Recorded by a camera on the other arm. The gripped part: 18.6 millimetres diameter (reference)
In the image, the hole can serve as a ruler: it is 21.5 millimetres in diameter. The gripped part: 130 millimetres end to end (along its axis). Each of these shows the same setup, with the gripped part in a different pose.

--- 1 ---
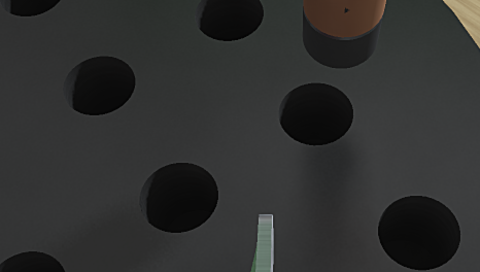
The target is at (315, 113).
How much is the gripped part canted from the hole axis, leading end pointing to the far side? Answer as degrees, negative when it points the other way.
5
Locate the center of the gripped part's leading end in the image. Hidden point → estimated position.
(339, 38)
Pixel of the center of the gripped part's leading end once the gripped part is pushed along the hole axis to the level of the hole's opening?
(335, 104)

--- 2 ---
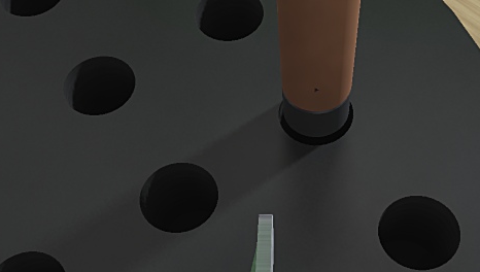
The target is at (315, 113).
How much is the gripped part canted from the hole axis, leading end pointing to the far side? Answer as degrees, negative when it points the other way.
0
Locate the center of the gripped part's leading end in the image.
(316, 111)
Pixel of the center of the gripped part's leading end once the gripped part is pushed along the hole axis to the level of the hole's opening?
(315, 113)

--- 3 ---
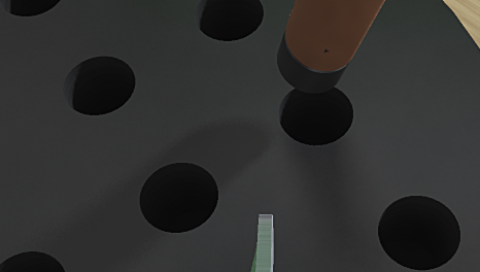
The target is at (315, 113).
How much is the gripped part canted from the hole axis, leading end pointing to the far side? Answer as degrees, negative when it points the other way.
9
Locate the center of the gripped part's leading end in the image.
(309, 63)
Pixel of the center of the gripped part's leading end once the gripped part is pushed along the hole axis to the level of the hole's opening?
(309, 91)

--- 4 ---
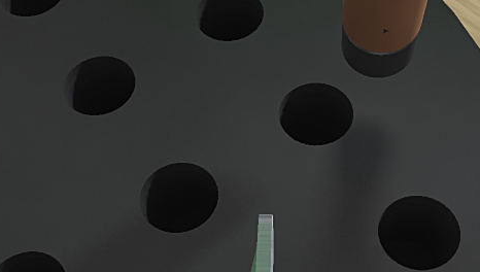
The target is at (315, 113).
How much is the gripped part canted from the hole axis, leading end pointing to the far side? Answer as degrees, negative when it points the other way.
10
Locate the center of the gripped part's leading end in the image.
(377, 46)
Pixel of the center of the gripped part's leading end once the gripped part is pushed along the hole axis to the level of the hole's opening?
(369, 99)

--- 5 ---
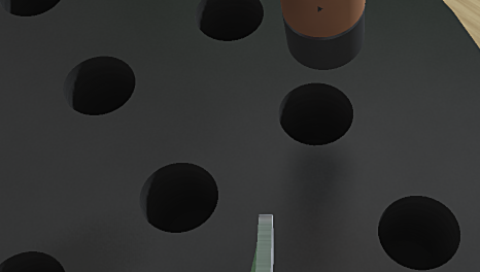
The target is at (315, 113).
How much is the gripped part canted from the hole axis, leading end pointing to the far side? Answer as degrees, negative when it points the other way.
4
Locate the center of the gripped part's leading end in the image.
(325, 39)
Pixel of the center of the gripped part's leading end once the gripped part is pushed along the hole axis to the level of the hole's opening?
(322, 112)

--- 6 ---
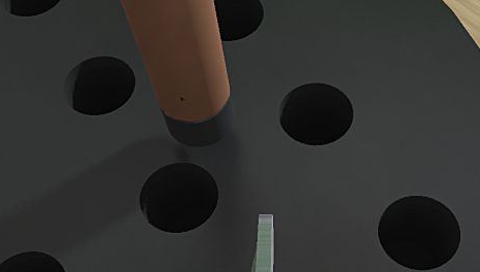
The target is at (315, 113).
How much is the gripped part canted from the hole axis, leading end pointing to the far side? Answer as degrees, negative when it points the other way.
0
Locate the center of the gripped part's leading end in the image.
(201, 119)
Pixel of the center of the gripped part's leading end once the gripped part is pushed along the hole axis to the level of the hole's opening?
(204, 133)

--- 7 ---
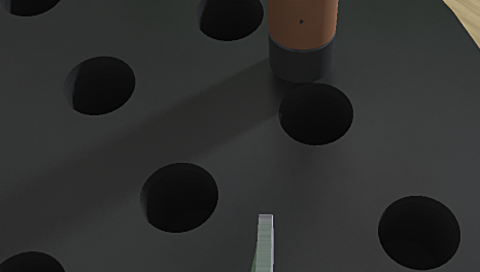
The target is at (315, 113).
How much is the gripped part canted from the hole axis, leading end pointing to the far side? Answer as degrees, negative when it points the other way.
-9
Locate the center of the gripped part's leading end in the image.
(300, 63)
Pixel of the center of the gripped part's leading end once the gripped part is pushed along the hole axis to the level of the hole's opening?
(300, 69)
